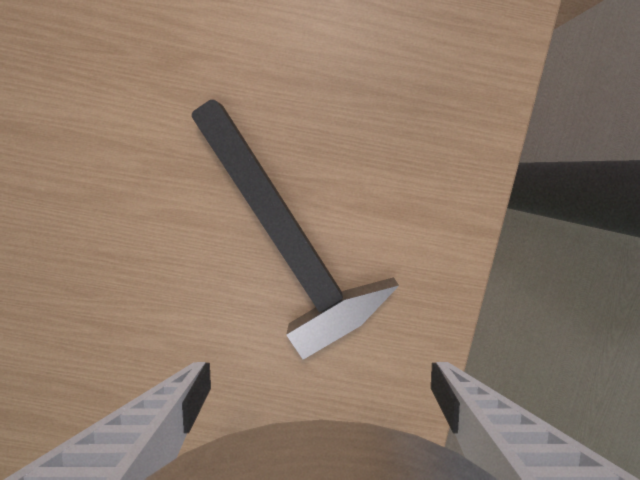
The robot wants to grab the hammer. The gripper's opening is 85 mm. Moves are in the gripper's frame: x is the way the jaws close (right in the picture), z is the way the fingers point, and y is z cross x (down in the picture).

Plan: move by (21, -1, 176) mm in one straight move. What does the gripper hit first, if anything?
The hammer

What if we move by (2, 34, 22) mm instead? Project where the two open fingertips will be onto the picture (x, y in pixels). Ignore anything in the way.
(231, 420) and (418, 420)

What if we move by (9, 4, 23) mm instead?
(244, 359) and (436, 359)

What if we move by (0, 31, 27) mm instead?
(229, 409) and (412, 409)

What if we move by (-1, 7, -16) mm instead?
(198, 416) and (439, 416)
